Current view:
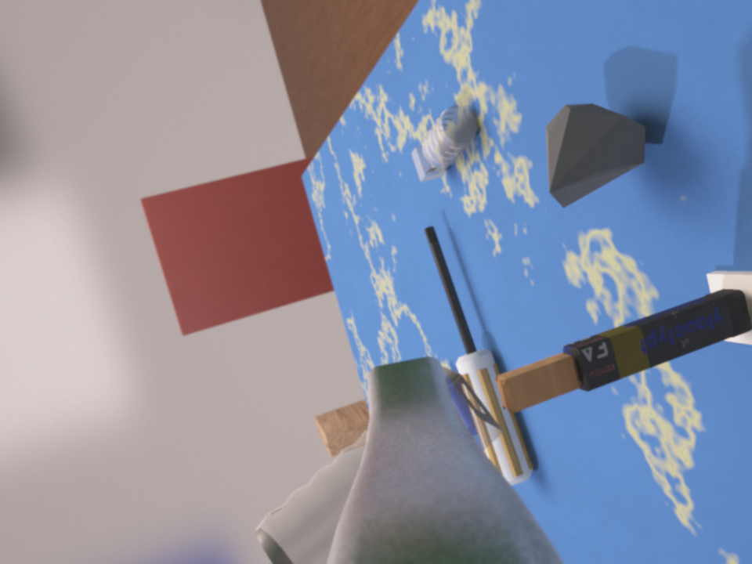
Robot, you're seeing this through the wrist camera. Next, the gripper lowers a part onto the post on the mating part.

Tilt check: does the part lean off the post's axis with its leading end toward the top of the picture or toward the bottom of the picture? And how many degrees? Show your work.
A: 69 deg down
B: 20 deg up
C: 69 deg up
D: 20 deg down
Leading end at [470, 397]
50 mm back along its center line: [309, 539]
If it were straight, that would be at [272, 468]
The difference has a component of 80.7 px toward the bottom of the picture
At about 4.61 px/mm, that's 80.7 / 4.61 = 17.5 mm
Its back end leans asin(17.5 / 50) = 20° that way, so its leading end points toward the top of the picture
Final answer: B
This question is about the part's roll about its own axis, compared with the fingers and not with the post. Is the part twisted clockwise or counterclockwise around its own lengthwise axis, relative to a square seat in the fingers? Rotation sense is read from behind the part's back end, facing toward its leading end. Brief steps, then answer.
Across its leading end, its midline runs from [449, 368] to [491, 425]
Square in the fingers, that would run from [454, 371] to [485, 421]
So it's rolled about 18° counterclockwise
Final answer: counterclockwise
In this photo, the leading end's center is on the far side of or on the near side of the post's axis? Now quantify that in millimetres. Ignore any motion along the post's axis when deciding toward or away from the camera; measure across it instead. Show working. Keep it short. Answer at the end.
Leading end at [470, 397], post at [502, 395]
Gap along the axis ≈ 9.0 mm
Pushed straight on, it lands at [502, 385]
Its miss has a component of 4.5 px to the near side
Scale that way ≈ 1.44 px/mm
Offset = 4.5 / 1.44 = 3.1 mm
Final answer: near side, 3.1 mm
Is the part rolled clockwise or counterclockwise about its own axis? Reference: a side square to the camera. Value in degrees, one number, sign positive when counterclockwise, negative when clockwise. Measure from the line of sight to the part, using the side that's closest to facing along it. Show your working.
Across its leading end, its midline runs from [449, 368] to [491, 425]
Square to the camera, that would run from [445, 368] to [496, 426]
So it's rolled about 24° clockwise
Final answer: -24
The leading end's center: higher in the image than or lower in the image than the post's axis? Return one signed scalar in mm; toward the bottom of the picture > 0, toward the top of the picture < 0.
-2.2
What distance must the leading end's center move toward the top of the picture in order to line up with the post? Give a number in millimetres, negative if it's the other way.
-2.2
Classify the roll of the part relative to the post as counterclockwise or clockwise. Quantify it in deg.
0 deg
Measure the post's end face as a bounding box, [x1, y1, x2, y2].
[493, 377, 510, 413]
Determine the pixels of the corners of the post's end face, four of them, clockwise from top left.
[493, 377], [502, 381], [510, 413], [502, 409]
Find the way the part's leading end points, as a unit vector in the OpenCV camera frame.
[0.77, -0.61, 0.20]
